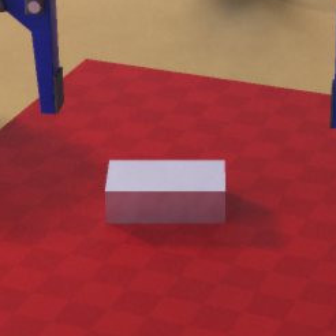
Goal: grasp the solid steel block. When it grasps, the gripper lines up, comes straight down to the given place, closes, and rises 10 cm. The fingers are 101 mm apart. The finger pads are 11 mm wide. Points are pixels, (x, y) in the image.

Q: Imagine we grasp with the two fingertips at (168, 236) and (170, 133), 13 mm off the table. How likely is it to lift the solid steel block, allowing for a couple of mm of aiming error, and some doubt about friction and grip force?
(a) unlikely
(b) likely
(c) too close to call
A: c
